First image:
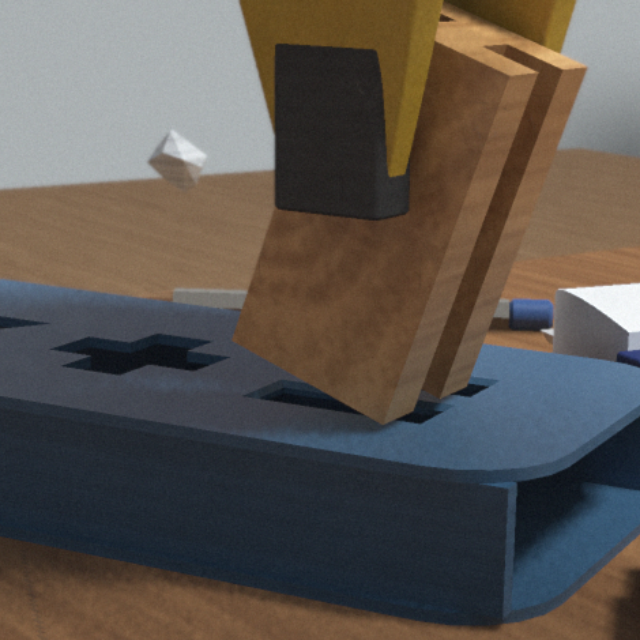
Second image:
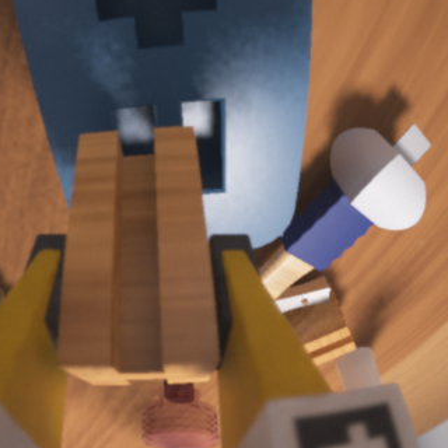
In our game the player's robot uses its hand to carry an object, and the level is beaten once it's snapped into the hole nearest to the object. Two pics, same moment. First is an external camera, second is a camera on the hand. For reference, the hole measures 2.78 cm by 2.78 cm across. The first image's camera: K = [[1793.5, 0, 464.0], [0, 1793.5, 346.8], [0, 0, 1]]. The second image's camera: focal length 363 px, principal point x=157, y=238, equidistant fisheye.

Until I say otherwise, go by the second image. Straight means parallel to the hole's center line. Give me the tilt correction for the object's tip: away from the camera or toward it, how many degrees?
Away from the camera, 19.0°
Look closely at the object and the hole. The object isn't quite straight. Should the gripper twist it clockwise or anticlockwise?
anticlockwise
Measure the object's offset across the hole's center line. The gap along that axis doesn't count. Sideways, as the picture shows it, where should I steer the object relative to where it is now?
Further right
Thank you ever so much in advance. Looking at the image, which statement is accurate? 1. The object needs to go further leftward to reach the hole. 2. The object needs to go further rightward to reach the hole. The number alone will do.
2
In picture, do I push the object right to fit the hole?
Yes
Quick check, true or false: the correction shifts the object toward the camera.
True
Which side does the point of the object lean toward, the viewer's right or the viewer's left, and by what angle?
The viewer's left, 1.7°
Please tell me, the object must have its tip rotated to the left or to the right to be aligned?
To the right.
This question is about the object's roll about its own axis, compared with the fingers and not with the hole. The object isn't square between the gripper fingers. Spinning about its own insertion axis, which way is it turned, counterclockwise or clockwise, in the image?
counterclockwise
